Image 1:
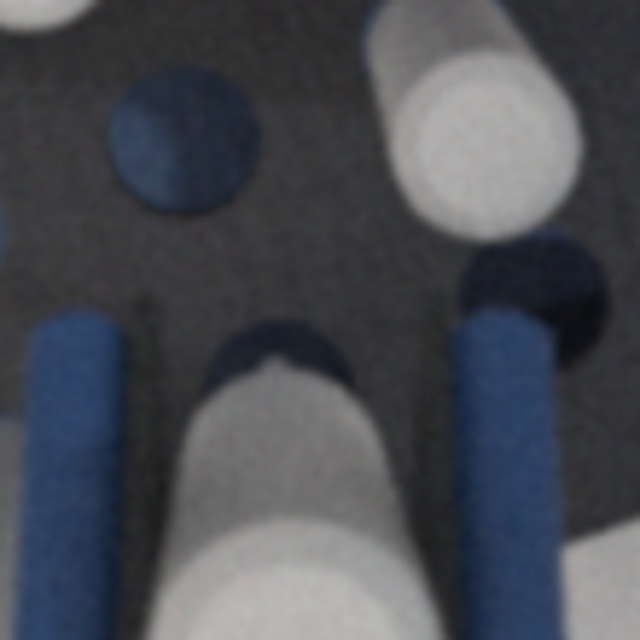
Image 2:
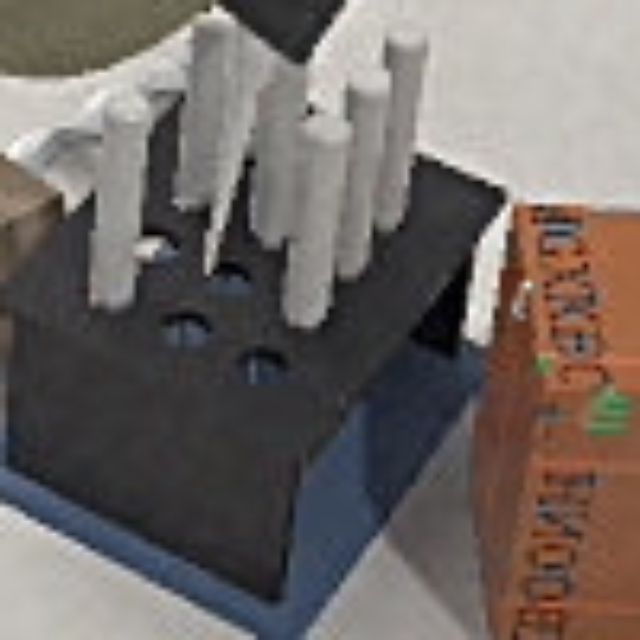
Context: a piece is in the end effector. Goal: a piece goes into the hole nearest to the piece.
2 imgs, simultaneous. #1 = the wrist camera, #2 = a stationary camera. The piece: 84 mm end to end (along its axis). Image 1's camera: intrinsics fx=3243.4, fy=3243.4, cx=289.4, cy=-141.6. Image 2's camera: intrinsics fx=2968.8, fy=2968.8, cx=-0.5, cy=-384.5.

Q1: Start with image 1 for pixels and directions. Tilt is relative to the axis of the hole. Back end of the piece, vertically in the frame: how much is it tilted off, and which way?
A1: 6°, up

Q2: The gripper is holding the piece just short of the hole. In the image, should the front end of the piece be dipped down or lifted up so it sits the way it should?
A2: up

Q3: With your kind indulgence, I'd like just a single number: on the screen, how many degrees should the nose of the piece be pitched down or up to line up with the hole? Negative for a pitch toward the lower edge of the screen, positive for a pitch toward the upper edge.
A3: +6°

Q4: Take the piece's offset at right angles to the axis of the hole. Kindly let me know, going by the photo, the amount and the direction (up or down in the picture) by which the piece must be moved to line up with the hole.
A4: Down, 4 mm

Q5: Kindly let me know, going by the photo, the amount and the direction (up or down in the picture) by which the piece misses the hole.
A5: Up, 4 mm

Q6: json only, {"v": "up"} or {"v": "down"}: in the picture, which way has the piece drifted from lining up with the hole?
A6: {"v": "up"}
